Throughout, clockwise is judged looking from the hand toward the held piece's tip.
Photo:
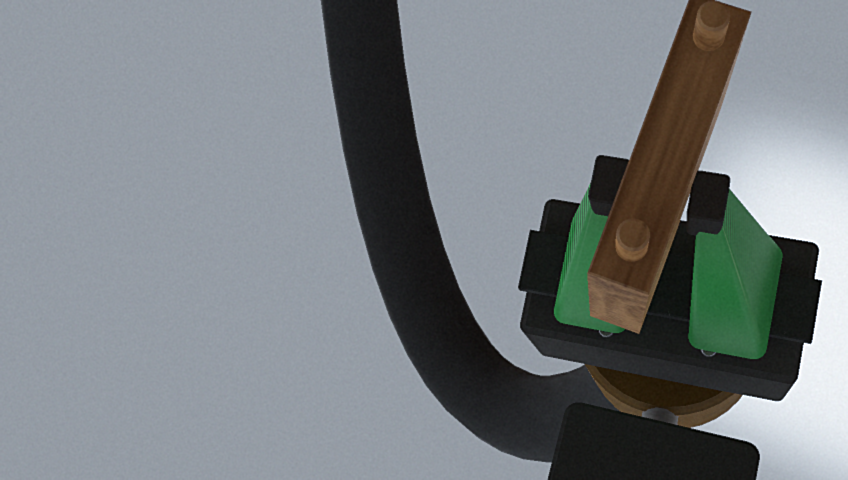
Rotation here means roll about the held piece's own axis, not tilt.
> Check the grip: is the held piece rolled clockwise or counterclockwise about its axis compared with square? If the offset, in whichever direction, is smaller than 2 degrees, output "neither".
Counterclockwise
